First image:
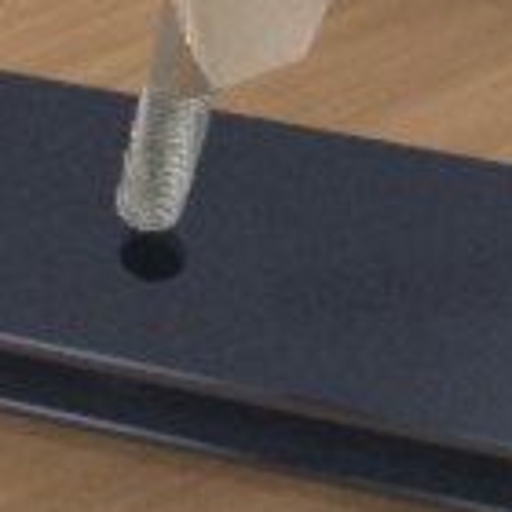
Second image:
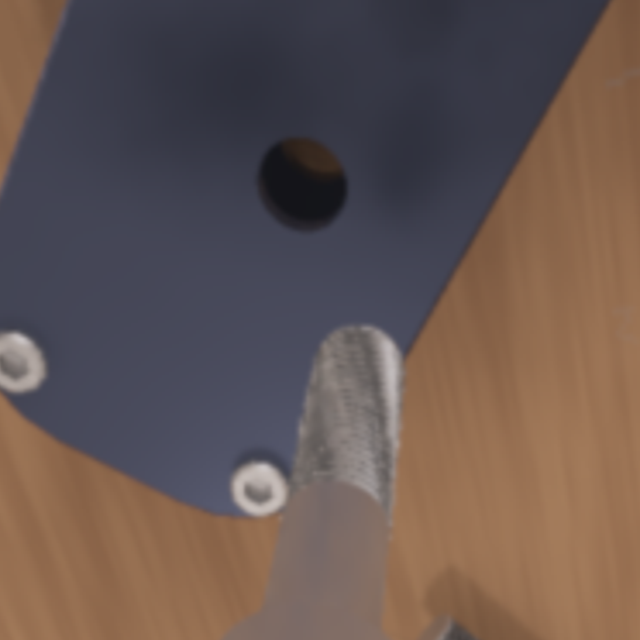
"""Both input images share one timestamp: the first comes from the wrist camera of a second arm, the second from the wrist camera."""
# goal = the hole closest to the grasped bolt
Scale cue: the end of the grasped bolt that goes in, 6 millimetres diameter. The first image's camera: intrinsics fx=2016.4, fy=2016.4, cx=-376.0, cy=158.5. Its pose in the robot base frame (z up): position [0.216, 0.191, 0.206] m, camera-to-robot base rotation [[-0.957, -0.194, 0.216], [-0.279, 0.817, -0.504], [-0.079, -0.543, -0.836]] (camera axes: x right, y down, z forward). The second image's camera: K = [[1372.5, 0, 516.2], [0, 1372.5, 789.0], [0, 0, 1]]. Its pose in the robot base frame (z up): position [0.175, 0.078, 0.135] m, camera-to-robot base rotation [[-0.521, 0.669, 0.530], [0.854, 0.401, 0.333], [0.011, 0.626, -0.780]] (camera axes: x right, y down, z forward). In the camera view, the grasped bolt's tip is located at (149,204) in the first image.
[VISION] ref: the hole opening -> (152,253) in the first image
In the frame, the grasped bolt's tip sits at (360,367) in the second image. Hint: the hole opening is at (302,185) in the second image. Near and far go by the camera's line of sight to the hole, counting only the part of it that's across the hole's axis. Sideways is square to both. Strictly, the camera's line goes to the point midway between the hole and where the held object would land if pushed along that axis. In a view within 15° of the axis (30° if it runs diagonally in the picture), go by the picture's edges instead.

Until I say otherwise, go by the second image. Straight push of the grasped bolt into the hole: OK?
Not yet. Shift the grasped bolt 7 mm left and 3 mm toward the camera. Then guide it straight in.
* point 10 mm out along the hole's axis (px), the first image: (166,201)
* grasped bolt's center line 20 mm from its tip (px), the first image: (181,81)
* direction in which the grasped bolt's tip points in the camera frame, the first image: [0.09, 0.53, 0.85]
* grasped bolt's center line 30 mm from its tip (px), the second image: (323,611)
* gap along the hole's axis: 21 mm
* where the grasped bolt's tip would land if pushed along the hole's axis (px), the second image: (381,263)
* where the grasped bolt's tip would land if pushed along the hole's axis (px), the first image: (120,314)
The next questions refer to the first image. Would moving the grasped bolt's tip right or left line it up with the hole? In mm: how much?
right, 1 mm
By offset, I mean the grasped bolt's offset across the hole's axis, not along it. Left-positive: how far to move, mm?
-1 mm
